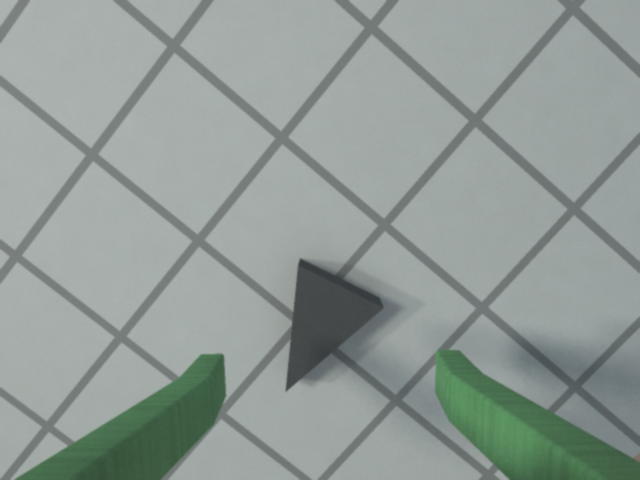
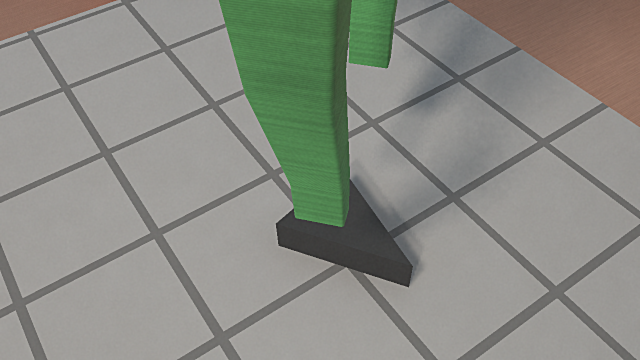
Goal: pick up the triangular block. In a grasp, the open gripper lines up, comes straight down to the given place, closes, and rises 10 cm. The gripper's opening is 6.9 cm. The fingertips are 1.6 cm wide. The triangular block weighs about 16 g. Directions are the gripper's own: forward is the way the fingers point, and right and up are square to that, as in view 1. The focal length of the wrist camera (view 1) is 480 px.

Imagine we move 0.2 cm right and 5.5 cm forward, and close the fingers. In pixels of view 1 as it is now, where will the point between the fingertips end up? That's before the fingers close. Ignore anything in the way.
(332, 321)

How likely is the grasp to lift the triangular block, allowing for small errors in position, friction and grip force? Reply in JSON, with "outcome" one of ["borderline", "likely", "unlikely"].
{"outcome": "likely"}
